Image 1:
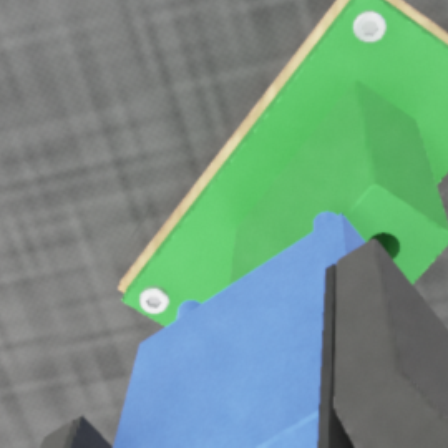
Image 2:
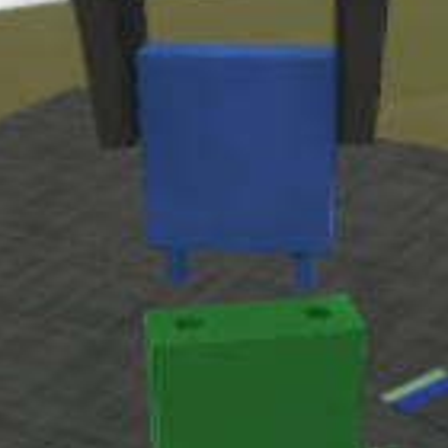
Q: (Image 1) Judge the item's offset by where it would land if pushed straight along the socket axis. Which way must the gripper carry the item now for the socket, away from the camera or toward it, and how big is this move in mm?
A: Away from the camera, 8.4 mm.
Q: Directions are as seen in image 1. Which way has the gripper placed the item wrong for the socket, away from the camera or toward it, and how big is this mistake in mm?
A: Toward the camera, 8.4 mm.
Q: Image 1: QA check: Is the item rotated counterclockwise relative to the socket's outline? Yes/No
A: No
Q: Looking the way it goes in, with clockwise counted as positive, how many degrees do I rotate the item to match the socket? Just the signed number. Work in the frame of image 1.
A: -18
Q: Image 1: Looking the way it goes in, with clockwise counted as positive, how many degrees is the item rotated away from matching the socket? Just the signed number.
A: +18
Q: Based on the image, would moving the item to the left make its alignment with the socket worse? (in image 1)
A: Yes
